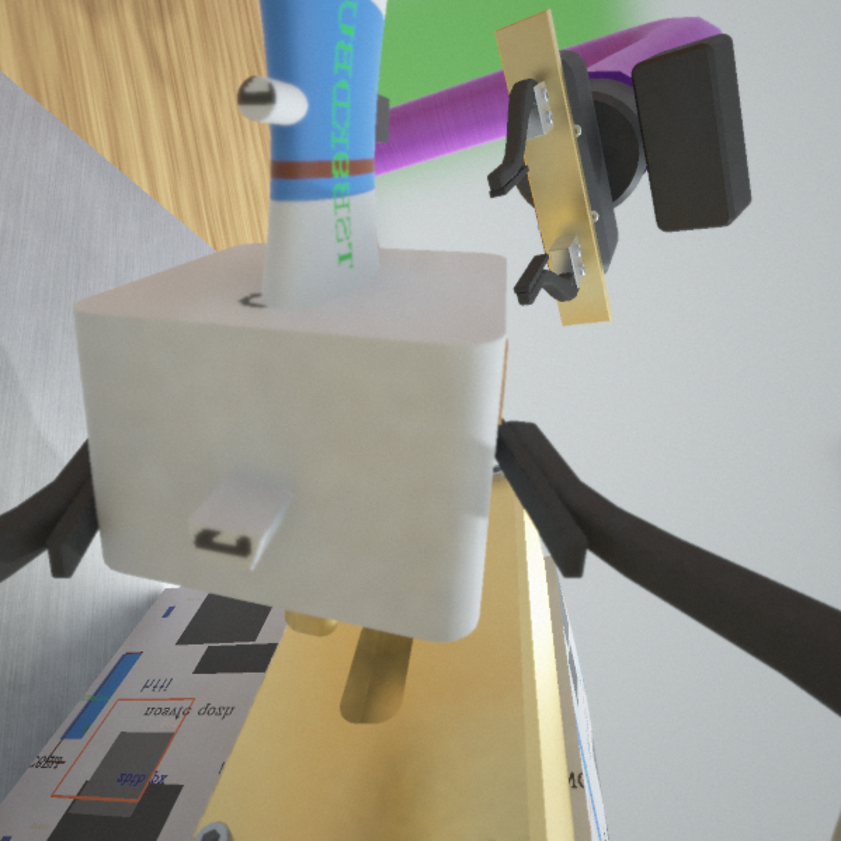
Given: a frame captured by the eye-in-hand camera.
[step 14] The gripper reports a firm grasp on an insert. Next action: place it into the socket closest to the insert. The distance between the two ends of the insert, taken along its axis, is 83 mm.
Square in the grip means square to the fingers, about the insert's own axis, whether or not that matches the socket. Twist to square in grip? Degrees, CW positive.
-17°
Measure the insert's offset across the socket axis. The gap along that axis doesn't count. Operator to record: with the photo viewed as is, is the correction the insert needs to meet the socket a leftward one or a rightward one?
Rightward
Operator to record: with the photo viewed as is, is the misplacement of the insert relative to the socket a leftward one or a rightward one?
Leftward
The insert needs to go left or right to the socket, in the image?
Right
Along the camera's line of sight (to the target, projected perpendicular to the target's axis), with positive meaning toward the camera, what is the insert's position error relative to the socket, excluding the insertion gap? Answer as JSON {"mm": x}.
{"mm": 5}
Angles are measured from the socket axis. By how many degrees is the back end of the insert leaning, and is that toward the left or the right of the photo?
16°, toward the right.
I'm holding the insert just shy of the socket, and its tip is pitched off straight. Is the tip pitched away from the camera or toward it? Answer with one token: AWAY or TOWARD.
AWAY
